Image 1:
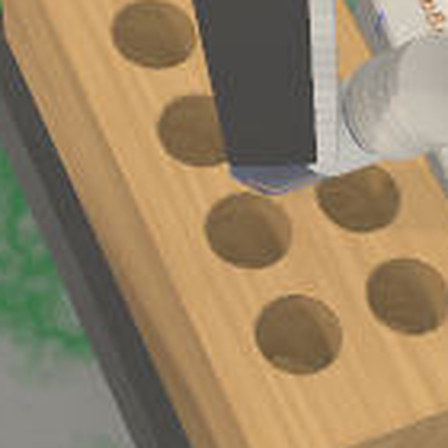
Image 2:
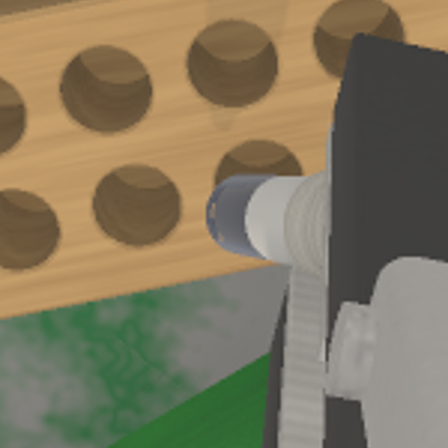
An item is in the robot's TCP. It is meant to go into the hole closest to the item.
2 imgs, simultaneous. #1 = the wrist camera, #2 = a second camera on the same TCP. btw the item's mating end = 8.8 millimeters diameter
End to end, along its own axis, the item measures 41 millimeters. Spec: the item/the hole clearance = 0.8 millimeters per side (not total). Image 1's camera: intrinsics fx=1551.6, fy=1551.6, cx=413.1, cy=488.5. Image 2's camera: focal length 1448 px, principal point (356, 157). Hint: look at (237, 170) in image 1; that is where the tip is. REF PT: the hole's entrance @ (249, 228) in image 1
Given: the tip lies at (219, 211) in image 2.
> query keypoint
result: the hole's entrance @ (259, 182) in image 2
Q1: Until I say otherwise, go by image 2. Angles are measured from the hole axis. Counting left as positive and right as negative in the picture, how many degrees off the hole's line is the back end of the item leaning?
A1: -20.4°

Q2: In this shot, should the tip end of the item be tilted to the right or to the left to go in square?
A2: It should be tilted to the right.

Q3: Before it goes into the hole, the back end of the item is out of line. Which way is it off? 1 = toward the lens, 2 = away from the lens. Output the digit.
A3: 1

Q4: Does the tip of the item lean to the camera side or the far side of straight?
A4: It leans to the far side, by 21.2°.

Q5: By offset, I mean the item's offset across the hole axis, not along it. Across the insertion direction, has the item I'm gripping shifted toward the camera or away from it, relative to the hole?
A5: It has shifted away from the camera.

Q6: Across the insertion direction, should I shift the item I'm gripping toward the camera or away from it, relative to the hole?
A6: I should shift it toward the camera.
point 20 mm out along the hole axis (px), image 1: (267, 137)
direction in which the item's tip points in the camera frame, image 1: [-0.57, 0.02, 0.82]
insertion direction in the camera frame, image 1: [-0.19, 0.34, 0.92]
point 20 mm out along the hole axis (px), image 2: (261, 255)
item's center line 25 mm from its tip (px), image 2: (304, 221)
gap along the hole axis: 5.9 mm
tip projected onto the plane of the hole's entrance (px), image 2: (220, 191)
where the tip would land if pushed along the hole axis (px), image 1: (232, 196)
